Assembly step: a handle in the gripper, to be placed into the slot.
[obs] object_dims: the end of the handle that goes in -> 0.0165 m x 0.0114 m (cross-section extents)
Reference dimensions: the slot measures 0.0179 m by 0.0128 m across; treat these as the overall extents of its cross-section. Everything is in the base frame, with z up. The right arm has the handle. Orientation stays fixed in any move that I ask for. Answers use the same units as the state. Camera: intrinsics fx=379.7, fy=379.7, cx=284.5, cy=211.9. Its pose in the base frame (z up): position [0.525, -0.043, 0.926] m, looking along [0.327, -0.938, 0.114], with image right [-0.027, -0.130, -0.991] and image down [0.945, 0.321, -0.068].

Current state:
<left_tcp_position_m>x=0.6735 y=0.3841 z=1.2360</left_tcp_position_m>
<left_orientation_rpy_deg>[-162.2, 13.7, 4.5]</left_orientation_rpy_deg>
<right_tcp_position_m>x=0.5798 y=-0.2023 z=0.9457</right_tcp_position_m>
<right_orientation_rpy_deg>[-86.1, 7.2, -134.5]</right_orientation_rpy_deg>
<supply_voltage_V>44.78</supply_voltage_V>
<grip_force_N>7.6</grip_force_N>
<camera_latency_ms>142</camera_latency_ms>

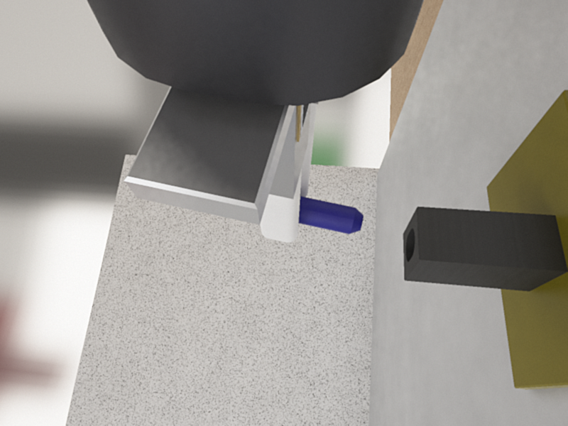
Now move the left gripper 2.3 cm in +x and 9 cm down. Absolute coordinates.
x=0.6965 y=0.3841 z=1.1460
